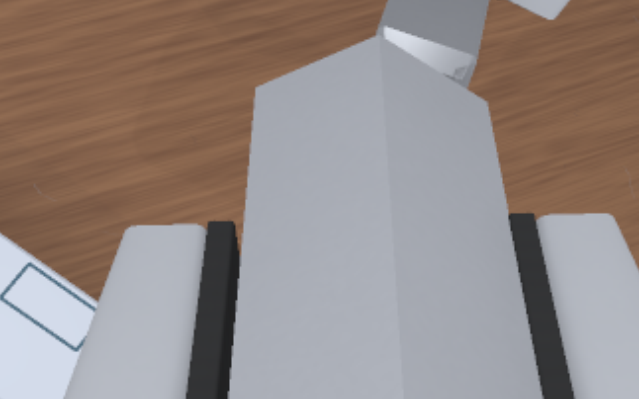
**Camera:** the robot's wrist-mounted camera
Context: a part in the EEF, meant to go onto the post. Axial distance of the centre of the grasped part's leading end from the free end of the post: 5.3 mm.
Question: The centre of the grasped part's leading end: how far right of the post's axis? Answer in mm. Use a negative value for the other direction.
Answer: -3
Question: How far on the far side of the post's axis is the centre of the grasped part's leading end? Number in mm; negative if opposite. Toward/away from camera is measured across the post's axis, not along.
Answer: 3
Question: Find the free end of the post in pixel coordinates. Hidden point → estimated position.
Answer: [412, 94]
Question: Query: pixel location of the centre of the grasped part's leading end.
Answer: [367, 147]
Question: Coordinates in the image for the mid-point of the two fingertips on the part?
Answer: [372, 265]
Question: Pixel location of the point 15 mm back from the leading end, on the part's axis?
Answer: [372, 260]
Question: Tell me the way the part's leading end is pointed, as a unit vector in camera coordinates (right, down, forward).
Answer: [-0.05, -0.74, 0.67]
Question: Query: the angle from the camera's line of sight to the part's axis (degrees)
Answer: 37
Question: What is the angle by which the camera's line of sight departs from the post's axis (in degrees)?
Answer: 32
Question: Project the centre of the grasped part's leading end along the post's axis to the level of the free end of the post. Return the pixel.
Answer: [377, 115]
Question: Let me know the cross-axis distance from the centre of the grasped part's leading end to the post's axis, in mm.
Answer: 4
